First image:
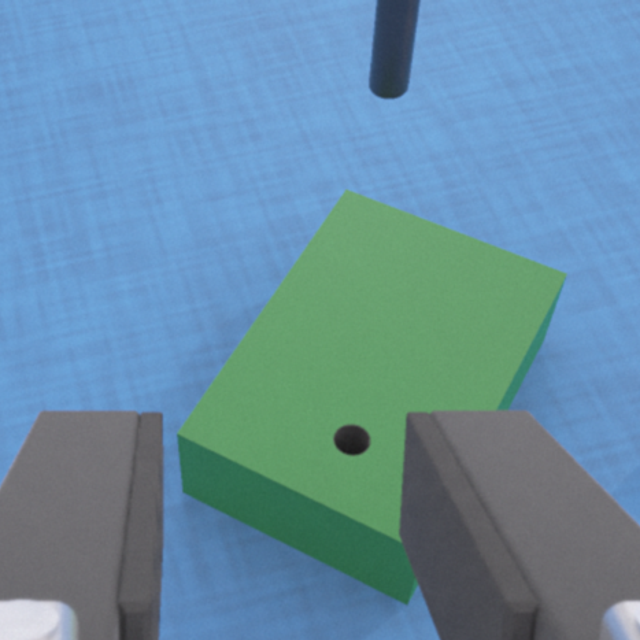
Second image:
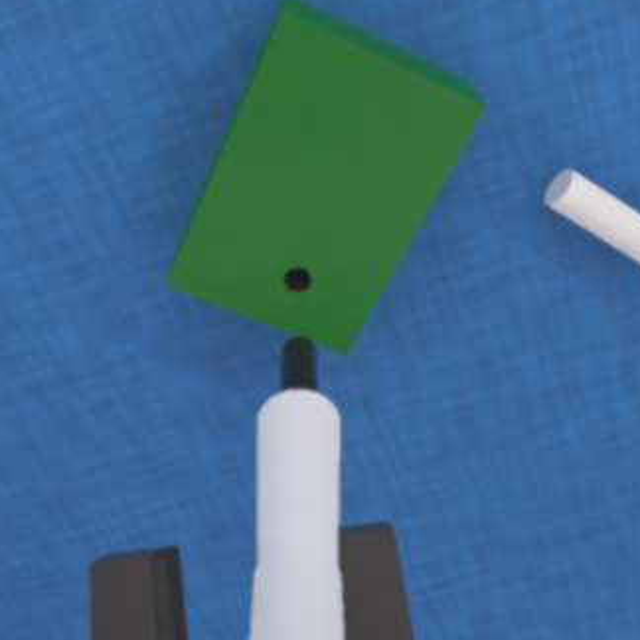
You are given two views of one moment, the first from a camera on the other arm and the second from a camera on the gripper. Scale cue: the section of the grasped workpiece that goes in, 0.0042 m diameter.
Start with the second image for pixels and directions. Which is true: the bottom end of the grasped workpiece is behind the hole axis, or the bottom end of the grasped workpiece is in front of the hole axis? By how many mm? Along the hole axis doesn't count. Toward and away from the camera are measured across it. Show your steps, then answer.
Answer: The second image: leading end at [299, 350], hole at [297, 280]
The first image: leading end at [388, 86], hole at [352, 439]
Let g be the gap along the axis, d the offset away from the second image's camera, and s the offset to the right in the second image
s ≈ 0.1 mm
In the second image it looks 8.4 mm out along the axis: 0.45 g + 0.89 d = 8.4
In the first image it looks 37.4 mm out along the axis: 0.53 g - 0.85 d + 0.08 s = 37.4
Solving: g = 47.3 mm, d = -14.5 mm
Answer: In front, 14.5 mm
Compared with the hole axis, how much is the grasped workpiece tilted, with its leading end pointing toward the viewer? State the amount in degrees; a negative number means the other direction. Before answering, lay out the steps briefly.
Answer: Leading end at [299, 350]
30 mm back along its center line: [297, 526]
If it were straight, that would be at [301, 523]
The difference has a component of 3.0 px away from the viewer
At about 8.35 px/mm, that's 3.0 / 8.35 = 0.4 mm
Its rear end leans asin(0.4 / 30) = 1° that way, so its leading end points toward the viewer
Answer: 1
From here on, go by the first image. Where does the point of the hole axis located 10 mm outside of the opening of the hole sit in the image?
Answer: [357, 397]
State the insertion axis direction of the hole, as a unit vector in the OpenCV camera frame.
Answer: [0.04, 0.57, 0.82]
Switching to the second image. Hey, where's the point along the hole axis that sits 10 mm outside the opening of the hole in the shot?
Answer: [297, 307]
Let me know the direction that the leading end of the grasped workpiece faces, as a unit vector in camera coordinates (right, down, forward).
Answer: [0.00, -0.50, 0.87]
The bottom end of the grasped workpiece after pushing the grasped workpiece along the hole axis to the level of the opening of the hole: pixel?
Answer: [297, 202]
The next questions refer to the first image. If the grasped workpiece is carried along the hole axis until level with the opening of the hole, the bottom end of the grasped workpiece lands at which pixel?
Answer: [355, 350]
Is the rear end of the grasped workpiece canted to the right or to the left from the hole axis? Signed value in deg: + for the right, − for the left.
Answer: 0
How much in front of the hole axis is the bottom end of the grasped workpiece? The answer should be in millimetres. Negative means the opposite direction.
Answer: -14.5
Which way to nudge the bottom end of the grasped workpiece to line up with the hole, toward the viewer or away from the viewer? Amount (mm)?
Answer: Toward, 14.5 mm
